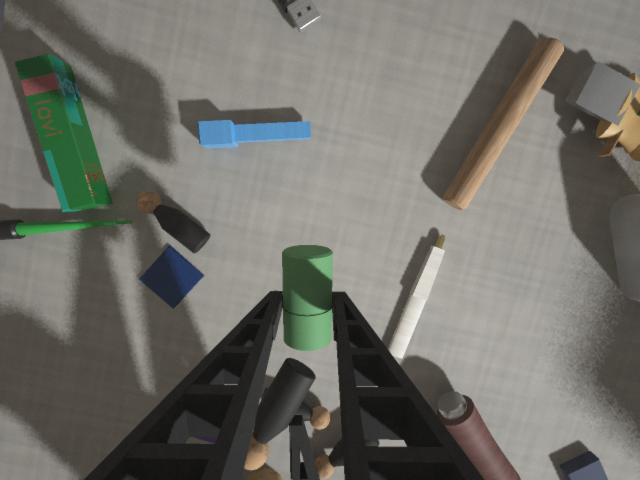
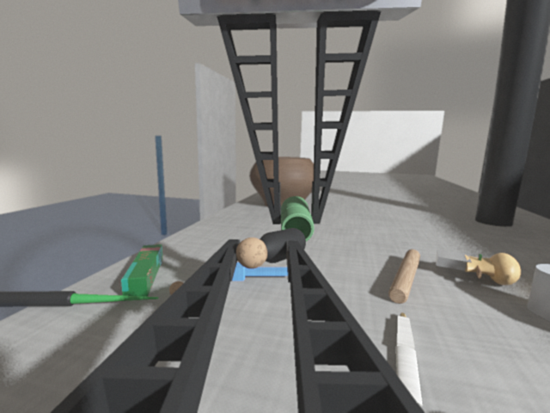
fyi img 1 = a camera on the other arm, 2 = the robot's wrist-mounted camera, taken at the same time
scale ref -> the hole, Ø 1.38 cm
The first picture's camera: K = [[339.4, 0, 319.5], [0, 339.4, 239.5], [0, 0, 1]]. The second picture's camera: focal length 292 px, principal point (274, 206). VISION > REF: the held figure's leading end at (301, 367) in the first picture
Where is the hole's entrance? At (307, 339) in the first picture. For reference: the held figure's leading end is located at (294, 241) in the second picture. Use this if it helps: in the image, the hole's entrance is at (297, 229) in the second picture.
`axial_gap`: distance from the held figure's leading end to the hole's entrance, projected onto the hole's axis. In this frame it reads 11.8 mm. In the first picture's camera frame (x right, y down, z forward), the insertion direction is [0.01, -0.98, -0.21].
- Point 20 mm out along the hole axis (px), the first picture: (307, 389)
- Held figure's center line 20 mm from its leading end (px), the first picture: (272, 416)
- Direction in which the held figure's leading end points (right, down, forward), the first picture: [0.51, -0.86, 0.07]
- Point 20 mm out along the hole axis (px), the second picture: (300, 246)
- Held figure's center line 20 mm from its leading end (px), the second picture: (271, 247)
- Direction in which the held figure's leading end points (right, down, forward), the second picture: [0.52, -0.02, 0.85]
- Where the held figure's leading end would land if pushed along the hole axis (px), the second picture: (293, 231)
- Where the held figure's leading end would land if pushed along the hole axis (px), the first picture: (301, 337)
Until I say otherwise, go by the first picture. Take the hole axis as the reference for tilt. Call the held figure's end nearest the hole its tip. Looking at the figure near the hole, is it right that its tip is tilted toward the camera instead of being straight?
No
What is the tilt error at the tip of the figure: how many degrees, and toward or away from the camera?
15° away from the camera
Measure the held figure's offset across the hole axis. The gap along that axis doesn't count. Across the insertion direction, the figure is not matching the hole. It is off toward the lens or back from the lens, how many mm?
Back from the lens, 1.4 mm.
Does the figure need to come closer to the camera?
Yes.
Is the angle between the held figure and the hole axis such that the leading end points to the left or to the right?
Right
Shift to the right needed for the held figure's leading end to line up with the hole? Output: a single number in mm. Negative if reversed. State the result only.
2.2
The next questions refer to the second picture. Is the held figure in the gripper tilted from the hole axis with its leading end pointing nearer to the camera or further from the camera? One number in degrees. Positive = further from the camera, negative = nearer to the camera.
20
